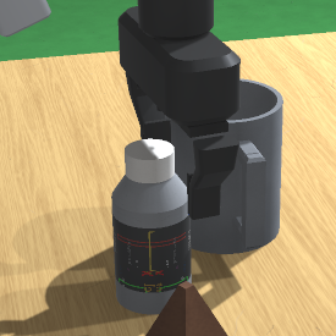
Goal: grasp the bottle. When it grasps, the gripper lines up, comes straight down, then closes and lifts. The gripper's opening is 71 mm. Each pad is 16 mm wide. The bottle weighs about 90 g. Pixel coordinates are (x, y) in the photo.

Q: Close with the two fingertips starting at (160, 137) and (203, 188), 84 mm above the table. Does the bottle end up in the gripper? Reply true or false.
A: false
